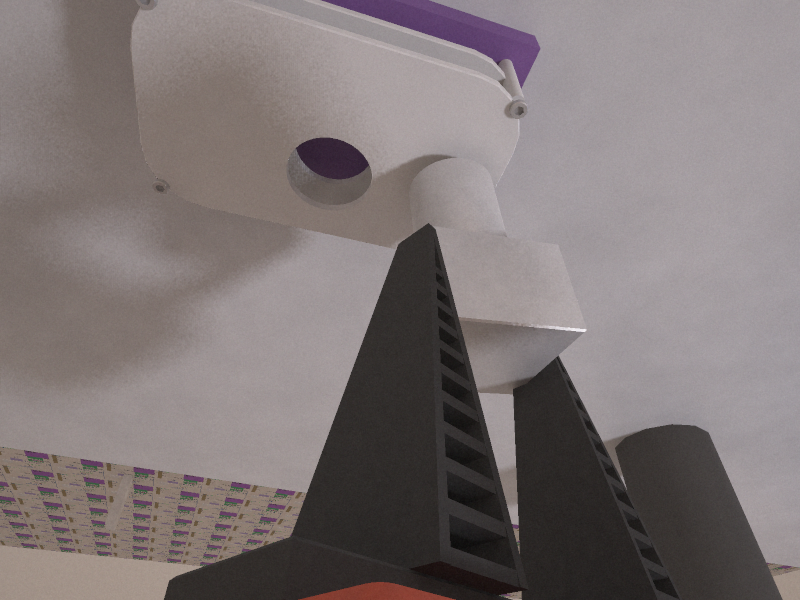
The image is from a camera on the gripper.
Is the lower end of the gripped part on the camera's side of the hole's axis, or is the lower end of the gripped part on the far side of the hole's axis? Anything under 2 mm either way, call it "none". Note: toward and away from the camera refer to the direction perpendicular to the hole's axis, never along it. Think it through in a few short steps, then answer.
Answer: Tip at [450, 191], hole at [329, 176]
Gap along the axis ≈ 3.8 mm
Pushed straight in, it lands at [449, 184]
Its miss has a component of 2.8 px away from the camera
Scale that way ≈ 2.51 px/mm
Offset = 2.8 / 2.51 = 1.1 mm
Answer: none

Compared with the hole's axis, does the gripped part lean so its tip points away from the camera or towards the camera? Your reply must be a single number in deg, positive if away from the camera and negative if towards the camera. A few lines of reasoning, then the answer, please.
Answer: If it were straight, the gripped part would be seen about 36° from end-on
It's seen about 44° from end-on
Its rear end leans 44 - 36 = 8° away from the camera, so its tip points towards the camera
Answer: -8

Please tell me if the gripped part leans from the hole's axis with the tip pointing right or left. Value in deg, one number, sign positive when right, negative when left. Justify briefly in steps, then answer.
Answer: Tip at [450, 191]
50 mm back along its center line: [475, 317]
If it were straight, that would be at [461, 303]
The difference has a component of 16.9 px right
At about 3.67 px/mm, that's 16.9 / 3.67 = 4.6 mm
Its rear end leans asin(4.6 / 50) = 5° that way, so its tip points left
Answer: -5

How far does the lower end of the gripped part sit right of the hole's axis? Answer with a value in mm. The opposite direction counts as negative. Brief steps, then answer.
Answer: Tip at [450, 191], hole at [329, 176]
Gap along the axis ≈ 3.8 mm
Pushed straight in, it lands at [449, 184]
Its miss has a component of 120.7 px right
Scale that way ≈ 2.97 px/mm
Offset = 120.7 / 2.97 = 40.6 mm
Answer: 40.6

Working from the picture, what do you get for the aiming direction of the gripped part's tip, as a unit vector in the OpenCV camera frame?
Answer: [-0.08, -0.82, 0.57]

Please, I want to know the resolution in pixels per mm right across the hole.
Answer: 3.0

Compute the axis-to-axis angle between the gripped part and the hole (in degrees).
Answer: 9°
